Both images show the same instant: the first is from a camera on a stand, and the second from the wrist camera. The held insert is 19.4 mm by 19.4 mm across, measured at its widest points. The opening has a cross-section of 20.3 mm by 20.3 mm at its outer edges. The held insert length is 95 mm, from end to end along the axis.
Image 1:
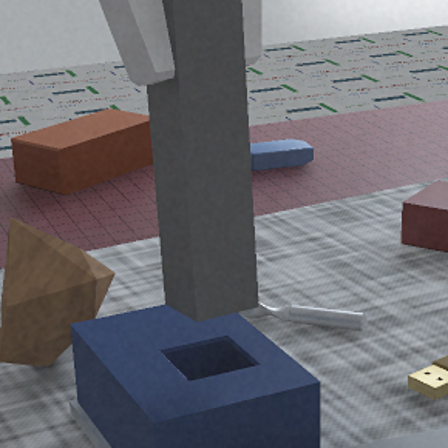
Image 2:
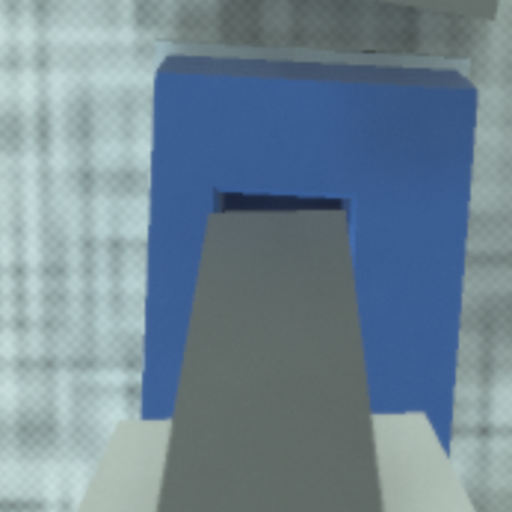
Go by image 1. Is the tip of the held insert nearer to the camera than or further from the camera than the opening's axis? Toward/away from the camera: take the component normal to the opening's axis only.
Nearer
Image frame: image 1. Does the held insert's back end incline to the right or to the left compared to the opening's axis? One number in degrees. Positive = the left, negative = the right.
2
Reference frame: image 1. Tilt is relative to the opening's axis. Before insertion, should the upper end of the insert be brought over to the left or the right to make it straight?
right
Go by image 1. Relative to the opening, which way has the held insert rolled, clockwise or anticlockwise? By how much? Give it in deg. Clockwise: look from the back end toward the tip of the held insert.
4° anticlockwise
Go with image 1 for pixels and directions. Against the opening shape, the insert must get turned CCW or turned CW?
CW
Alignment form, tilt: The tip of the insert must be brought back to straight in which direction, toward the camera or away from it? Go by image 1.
The tip must be brought back 5° away from the camera.
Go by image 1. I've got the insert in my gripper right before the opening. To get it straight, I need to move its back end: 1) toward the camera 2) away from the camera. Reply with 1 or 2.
1
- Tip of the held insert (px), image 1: (211, 305)
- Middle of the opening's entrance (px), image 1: (208, 357)
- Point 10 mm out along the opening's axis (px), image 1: (207, 325)
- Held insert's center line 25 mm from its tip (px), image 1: (205, 218)
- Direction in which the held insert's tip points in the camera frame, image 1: [0.07, 0.93, 0.35]
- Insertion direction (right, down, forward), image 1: [0.04, 0.90, 0.43]
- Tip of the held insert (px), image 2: (278, 275)
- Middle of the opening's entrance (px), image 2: (282, 261)
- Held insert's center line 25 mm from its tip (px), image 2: (277, 339)
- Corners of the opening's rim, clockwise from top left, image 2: (219, 192), (351, 200), (343, 327), (213, 321)
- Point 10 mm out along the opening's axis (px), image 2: (282, 276)
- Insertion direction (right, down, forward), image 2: [0.00, -0.18, 0.98]
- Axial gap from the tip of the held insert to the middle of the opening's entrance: 16.8 mm
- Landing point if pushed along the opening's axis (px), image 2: (278, 249)
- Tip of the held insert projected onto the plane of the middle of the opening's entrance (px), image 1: (213, 359)
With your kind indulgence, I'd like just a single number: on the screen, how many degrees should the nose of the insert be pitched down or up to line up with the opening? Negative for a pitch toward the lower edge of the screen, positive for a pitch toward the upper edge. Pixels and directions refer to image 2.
-5°
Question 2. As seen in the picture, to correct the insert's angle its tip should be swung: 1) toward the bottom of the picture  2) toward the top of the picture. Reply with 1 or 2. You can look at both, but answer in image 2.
1
